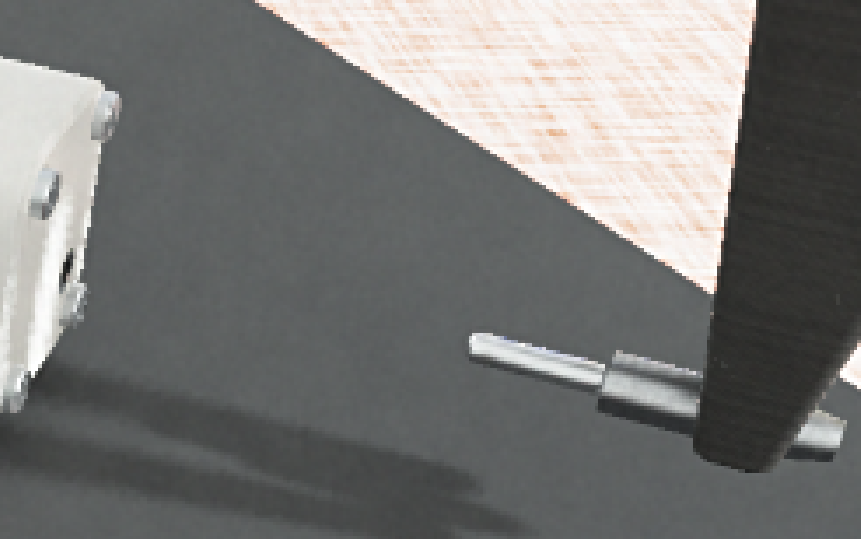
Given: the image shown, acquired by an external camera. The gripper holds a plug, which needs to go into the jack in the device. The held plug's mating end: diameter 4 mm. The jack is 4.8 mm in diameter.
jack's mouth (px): (66, 271)
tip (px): (469, 345)
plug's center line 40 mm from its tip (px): (780, 427)
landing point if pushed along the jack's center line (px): (70, 244)

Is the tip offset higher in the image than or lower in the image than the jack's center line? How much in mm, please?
higher, 3.8 mm

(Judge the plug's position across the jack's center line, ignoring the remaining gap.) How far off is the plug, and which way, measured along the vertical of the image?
3.8 mm toward the top

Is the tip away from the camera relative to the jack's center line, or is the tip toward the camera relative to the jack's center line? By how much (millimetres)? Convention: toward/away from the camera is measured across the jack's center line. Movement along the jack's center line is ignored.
Hard to tell from this view: somewhere between 4.0 mm toward and 6.0 mm away. I'd look again from closer, or from another side.

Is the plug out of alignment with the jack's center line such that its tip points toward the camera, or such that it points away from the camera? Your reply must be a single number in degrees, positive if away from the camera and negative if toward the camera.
1
